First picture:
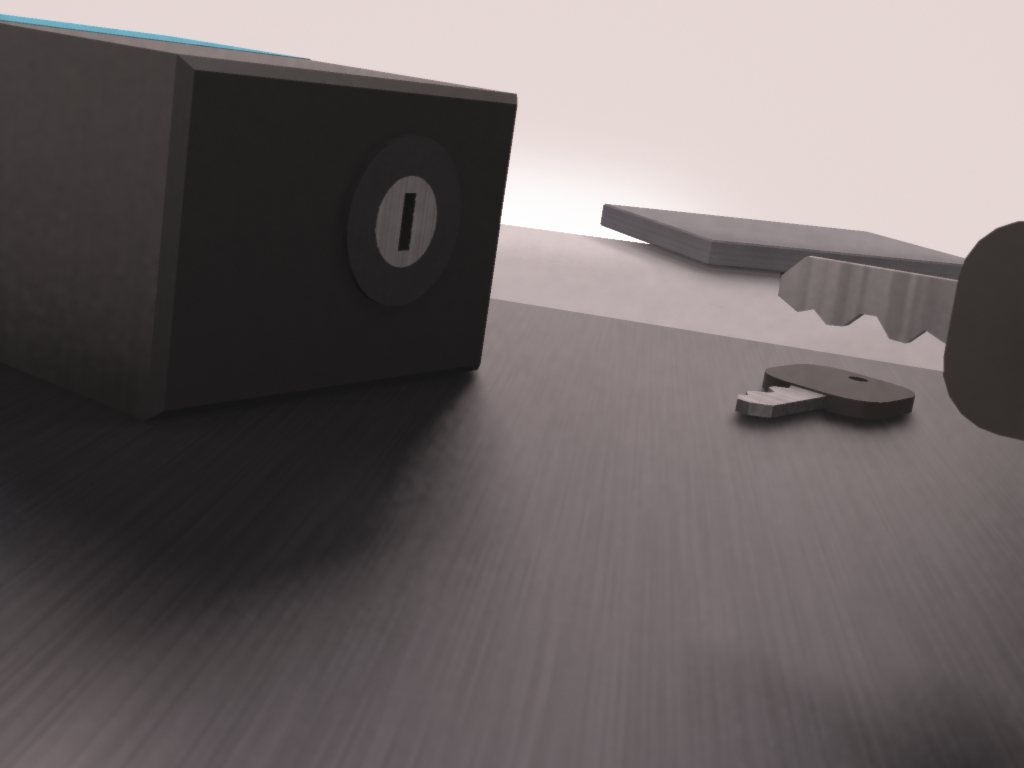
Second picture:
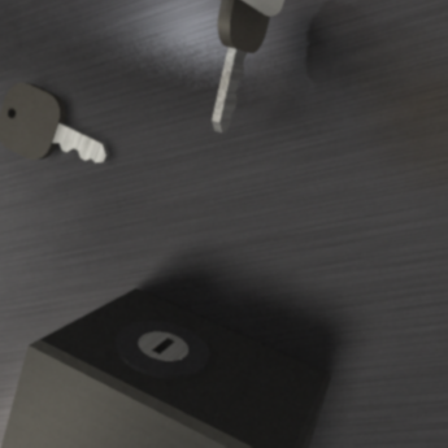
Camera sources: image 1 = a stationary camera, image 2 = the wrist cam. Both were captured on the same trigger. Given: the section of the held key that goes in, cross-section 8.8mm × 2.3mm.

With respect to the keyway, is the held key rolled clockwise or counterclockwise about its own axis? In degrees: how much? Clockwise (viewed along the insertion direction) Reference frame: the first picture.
1° clockwise
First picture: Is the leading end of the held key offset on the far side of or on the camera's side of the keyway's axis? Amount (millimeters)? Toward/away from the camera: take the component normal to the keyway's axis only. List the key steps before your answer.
The first picture: tip at (782, 285), keyway at (406, 221)
The second picture: tip at (220, 131), keyway at (163, 345)
Let g be the gap along the axis, d the offset away from the first picture's camera, and s the offset downward in the first picture
s ≈ -3.5 mm
In the first picture it looks 50.4 mm out along the axis: 0.77 g + 0.64 d + 0.01 s = 50.4
In the second picture it looks -1.3 mm across the axis (right is positive): -0.86 d + 0.51 s = -1.3
Solving: g = 66.0 mm, d = -0.6 mm
=> 0.6 mm to the camera's side
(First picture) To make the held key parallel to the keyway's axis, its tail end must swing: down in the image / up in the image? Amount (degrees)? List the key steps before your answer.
Tip at (782, 285)
30 mm back along its center line: (1012, 326)
If it were straight, that would be at (1007, 337)
The difference has a component of 11.2 px up in the image
At about 8.31 px/mm, that's 11.2 / 8.31 = 1.3 mm
Its tail end leans asin(1.3 / 30) = 2° that way, so its tip points down in the image
=> 2° down
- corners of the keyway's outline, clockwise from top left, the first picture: (404, 192), (416, 193), (409, 250), (397, 250)
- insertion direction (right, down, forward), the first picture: [-0.79, -0.25, 0.55]
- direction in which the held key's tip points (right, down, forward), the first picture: [-0.83, -0.21, 0.53]
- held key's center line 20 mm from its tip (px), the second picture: (236, 60)
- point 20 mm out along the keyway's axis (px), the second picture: (182, 282)
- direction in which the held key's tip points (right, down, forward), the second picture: [-0.23, 0.97, 0.10]
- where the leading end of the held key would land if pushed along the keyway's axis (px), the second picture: (157, 350)
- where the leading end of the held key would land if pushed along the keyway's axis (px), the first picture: (409, 199)
